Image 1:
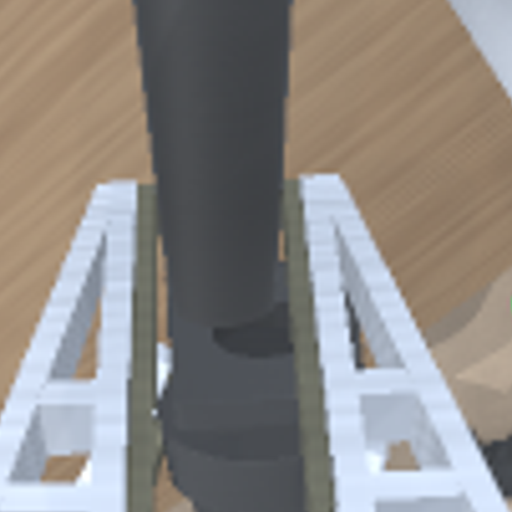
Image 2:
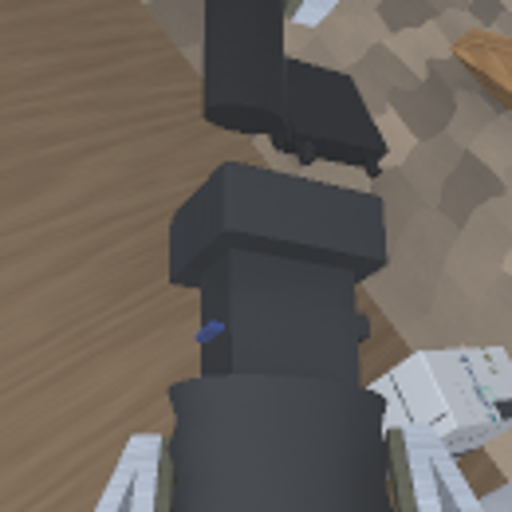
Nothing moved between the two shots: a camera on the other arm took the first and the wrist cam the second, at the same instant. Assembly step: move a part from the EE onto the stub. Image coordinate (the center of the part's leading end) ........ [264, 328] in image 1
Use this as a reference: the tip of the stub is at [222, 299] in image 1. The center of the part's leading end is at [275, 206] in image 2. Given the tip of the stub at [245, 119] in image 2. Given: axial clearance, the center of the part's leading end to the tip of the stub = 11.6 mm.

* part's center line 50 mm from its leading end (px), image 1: [259, 455]
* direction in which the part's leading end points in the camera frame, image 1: [0.02, -0.49, -0.87]
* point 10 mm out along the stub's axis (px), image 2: [245, 185]
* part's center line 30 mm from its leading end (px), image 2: [282, 430]
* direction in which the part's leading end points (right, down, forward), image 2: [-0.05, -0.98, 0.21]
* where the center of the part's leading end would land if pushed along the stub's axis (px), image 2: [273, 131]
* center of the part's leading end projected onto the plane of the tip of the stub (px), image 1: [265, 287]

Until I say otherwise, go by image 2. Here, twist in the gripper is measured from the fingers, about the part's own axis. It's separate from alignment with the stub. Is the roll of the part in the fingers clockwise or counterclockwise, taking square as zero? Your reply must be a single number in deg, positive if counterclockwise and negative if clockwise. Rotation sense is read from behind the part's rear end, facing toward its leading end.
-29

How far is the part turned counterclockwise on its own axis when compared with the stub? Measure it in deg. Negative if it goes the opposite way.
-2

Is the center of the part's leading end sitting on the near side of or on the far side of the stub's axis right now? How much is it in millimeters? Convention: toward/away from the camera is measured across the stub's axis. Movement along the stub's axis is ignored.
far side, 3 mm

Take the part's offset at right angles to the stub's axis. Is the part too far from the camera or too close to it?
Too far from the camera, by 3 mm.

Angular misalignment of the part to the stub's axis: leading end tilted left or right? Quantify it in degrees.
0°
